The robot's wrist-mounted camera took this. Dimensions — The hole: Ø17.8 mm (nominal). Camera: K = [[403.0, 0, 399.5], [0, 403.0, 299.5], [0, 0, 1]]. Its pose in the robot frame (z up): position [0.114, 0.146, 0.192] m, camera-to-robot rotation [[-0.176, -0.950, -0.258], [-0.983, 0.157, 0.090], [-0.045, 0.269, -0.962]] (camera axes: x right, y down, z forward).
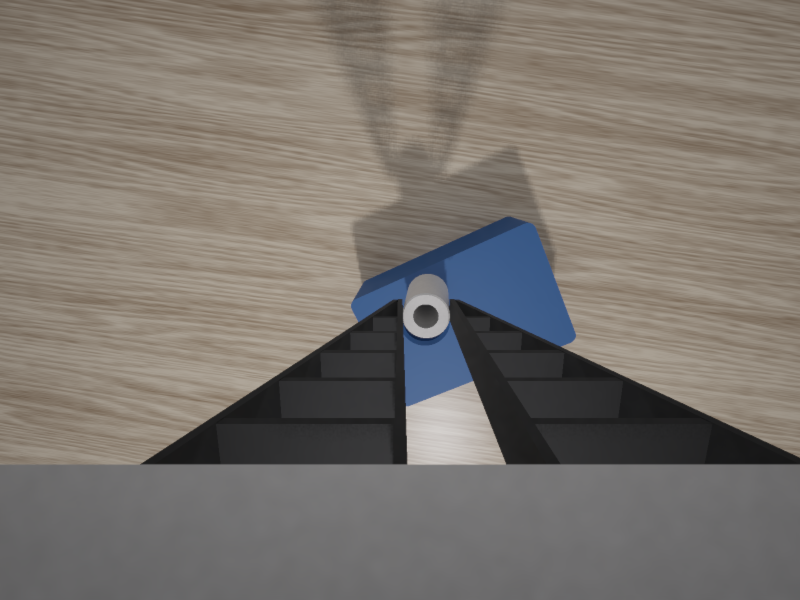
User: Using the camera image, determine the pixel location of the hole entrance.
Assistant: (424, 322)

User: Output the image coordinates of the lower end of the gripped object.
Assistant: (427, 293)

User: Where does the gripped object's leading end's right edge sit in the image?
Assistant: (448, 292)

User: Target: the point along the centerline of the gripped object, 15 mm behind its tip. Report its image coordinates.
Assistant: (426, 305)

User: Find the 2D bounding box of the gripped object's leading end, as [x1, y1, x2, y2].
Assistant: [407, 273, 448, 312]

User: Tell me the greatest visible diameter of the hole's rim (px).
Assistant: 43 px

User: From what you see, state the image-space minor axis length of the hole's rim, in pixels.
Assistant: 41 px

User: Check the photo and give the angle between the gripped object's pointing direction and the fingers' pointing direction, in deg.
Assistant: 7.1 deg

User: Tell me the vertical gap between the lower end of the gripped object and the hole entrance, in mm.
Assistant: 1 mm

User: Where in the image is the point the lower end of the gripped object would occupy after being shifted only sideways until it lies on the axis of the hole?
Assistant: (424, 322)

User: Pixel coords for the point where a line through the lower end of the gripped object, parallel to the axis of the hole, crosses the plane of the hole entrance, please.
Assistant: (427, 293)

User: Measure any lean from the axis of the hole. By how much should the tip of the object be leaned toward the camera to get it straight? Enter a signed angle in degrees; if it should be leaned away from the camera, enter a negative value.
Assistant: -2.2°

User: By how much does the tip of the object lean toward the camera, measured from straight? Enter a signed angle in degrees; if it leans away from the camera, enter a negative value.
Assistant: 2.2°

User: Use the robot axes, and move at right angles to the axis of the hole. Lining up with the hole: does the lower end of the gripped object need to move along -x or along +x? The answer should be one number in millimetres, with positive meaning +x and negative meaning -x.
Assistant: -12

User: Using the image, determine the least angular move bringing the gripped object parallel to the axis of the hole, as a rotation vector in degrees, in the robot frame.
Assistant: [3, 2, 0]

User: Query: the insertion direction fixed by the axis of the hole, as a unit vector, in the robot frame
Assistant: [0.00, 0.00, -1.00]

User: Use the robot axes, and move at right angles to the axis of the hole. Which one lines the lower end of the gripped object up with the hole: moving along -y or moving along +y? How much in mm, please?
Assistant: +y, 3 mm

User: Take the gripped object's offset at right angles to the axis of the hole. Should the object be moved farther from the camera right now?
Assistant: Yes

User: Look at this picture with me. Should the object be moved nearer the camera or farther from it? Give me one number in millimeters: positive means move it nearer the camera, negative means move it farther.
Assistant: -12 mm

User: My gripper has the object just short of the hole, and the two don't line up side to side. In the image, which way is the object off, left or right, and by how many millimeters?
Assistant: Right, 2 mm

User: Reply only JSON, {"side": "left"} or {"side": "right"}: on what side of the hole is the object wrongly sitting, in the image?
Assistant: {"side": "right"}

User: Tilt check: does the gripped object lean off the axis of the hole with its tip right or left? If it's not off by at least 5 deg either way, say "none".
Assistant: none
